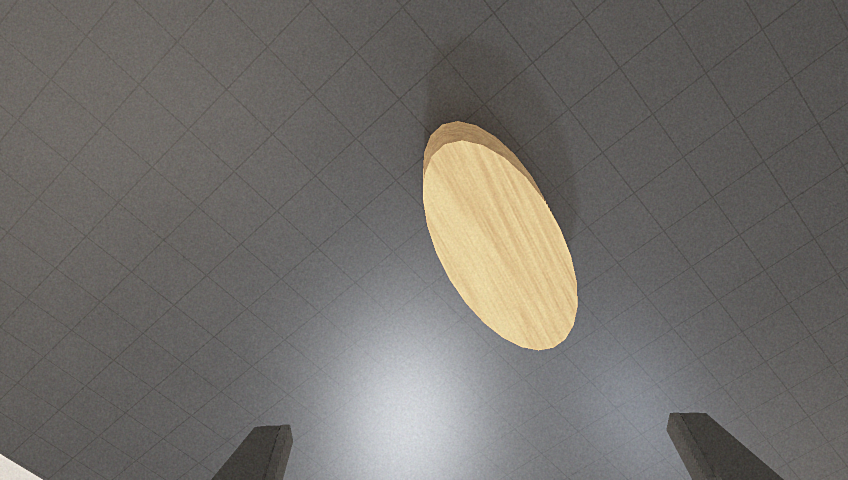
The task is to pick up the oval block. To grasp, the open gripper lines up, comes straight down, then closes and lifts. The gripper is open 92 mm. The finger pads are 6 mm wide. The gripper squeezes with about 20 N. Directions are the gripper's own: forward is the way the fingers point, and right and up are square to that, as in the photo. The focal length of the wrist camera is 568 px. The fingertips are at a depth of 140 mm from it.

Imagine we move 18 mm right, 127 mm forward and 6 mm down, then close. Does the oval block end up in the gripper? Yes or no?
Yes
